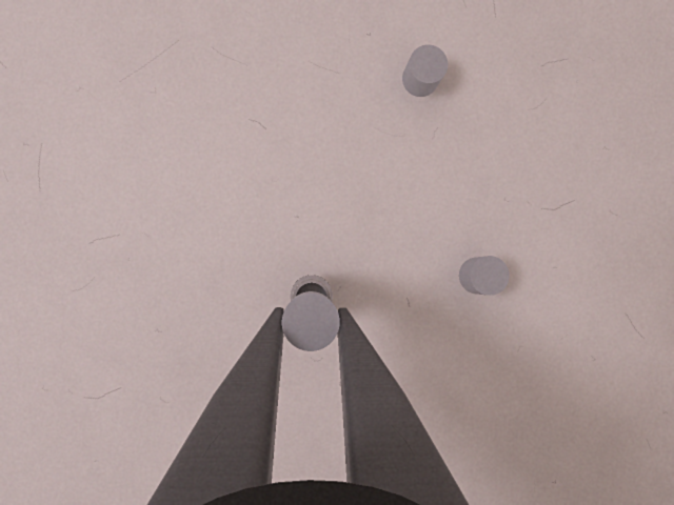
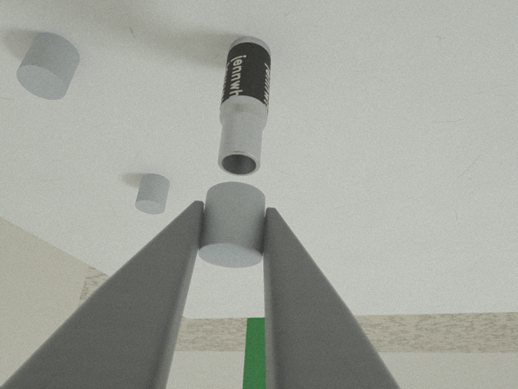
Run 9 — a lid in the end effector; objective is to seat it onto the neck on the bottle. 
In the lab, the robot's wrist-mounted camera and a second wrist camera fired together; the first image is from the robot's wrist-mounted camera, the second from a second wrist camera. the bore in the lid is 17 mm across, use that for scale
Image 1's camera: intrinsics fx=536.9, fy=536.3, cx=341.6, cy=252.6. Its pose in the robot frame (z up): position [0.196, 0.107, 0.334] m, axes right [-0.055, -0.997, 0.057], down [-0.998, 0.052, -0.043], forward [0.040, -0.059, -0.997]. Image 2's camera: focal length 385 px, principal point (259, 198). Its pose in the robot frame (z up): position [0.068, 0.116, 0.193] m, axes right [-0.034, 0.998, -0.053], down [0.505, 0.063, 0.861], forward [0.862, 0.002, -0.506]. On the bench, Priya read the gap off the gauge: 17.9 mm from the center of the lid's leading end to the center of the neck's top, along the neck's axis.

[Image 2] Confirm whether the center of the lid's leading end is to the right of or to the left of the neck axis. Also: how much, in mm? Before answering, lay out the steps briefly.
Leading end at (236, 197), neck at (238, 164)
Gap along the axis ≈ 17.9 mm
Pushed straight on, it lands at (240, 154)
Its miss has a component of 0.4 px to the right
Scale that way ≈ 2.72 px/mm
Offset = 0.4 / 2.72 = 0.1 mm
Final answer: right, 0.1 mm

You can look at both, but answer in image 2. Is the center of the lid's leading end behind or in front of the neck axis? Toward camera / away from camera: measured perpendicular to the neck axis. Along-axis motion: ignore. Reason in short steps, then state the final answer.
Leading end at (236, 197), neck at (238, 164)
Gap along the axis ≈ 17.9 mm
Pushed straight on, it lands at (240, 154)
Its miss has a component of 10.5 px toward the viewer
Scale that way ≈ 1.6 px/mm
Offset = 10.5 / 1.6 = 6.6 mm
Final answer: in front
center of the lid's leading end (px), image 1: (310, 317)
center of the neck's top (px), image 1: (311, 298)
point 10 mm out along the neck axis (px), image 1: (311, 299)
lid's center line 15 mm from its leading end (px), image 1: (310, 320)
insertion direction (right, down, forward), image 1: [-0.06, 0.04, 1.00]
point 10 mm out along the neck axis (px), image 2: (236, 187)
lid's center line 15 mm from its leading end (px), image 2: (232, 237)
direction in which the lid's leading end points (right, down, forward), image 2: [0.05, -0.86, 0.51]
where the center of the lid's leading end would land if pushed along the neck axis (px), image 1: (310, 314)

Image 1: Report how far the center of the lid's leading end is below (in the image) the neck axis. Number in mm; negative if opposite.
6.5

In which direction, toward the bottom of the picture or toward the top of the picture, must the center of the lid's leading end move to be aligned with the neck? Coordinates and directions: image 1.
up
